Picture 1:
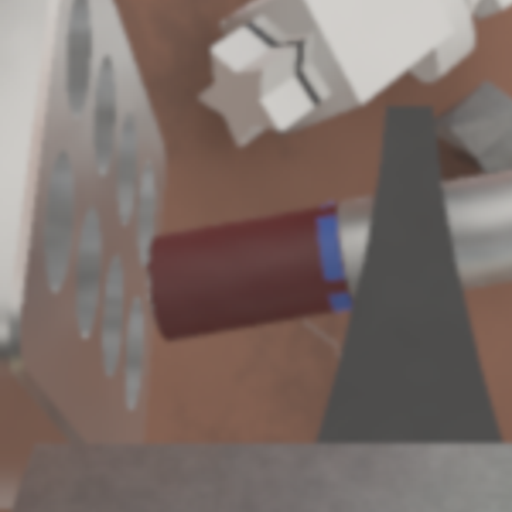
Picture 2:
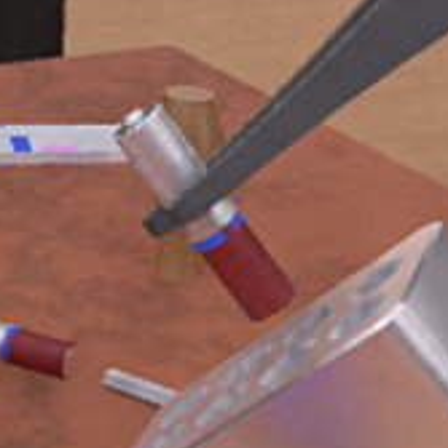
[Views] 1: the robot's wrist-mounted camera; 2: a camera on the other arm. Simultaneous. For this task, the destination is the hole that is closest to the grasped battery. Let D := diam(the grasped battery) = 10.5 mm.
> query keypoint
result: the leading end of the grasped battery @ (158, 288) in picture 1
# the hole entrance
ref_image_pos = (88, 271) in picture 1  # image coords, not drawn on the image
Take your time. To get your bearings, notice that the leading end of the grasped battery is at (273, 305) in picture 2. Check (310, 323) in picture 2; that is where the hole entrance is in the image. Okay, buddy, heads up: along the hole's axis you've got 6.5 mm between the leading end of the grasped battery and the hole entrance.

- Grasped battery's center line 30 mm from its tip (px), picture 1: (450, 236)
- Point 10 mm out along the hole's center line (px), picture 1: (189, 271)
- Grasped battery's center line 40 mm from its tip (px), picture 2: (148, 137)
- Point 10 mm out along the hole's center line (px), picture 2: (275, 281)
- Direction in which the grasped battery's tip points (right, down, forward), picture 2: [0.58, 0.79, 0.21]
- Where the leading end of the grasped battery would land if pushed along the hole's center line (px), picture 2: (295, 332)
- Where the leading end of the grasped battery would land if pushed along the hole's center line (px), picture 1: (94, 288)
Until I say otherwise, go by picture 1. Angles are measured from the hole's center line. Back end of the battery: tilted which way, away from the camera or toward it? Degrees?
Toward the camera, 5°
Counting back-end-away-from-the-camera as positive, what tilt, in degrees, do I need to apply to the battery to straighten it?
5 degrees
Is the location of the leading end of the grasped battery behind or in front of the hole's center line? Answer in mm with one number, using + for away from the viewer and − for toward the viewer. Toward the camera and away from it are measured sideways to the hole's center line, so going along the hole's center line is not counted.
3.6
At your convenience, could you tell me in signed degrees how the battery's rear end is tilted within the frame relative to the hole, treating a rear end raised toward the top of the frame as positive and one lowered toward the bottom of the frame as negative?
+10°
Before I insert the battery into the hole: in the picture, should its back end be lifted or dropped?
Dropped
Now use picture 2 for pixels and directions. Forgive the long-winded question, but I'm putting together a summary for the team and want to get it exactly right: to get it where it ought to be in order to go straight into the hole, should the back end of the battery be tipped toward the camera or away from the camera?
Away
